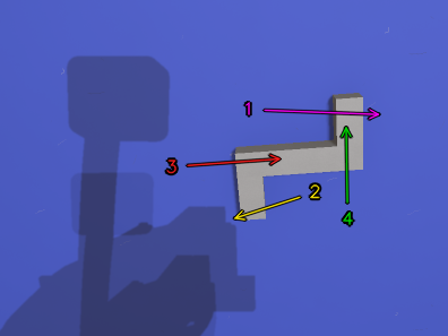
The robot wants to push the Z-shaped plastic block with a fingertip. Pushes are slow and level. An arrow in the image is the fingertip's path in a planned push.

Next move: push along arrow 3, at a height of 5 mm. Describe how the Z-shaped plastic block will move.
It slides along with almost no turn.
